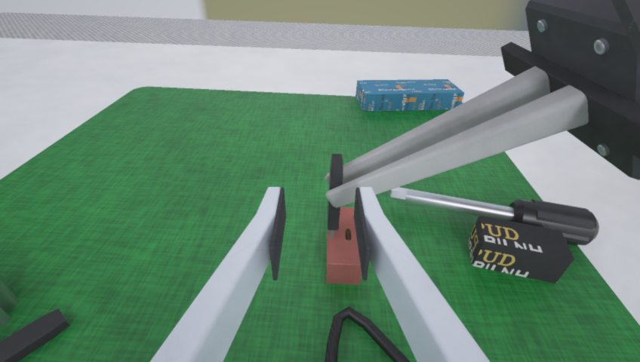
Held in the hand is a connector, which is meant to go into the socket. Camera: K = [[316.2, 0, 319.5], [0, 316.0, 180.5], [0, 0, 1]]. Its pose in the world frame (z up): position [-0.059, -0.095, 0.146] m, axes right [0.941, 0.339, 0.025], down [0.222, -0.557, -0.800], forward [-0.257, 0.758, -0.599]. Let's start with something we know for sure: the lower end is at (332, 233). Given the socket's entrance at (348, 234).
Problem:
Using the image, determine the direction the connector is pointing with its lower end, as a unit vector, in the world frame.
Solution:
[0.02, -0.06, -1.00]
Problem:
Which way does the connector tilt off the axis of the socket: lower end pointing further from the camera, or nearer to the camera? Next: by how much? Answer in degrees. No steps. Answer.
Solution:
nearer, 4°
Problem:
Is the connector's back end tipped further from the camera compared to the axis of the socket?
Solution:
yes
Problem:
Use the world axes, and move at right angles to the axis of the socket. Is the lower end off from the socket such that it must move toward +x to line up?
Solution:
yes
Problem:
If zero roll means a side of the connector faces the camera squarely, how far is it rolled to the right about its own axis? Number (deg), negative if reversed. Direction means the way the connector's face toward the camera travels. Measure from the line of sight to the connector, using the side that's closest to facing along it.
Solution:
5
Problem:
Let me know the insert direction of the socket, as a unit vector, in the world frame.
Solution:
[0.00, 0.00, -1.00]
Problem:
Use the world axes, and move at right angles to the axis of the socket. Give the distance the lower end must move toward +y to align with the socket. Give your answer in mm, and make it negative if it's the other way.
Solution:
3.1
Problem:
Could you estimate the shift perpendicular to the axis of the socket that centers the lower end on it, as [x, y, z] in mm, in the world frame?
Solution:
[8.5, 3.1, 0.0]
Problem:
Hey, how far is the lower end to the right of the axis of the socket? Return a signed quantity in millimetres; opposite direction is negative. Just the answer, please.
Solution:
-9.0
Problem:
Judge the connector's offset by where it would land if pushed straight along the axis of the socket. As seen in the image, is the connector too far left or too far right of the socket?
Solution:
Too far left
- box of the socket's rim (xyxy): [345, 228, 351, 240]
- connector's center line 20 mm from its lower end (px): (333, 204)
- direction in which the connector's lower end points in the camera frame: [-0.03, 0.84, 0.55]
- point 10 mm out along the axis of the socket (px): (349, 221)
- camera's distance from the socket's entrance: 18.0 cm
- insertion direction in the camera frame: [-0.02, 0.80, 0.60]
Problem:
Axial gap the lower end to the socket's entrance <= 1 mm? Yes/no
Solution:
yes
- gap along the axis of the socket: 0.4 mm
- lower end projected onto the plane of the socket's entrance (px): (331, 234)
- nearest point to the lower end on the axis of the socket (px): (348, 233)
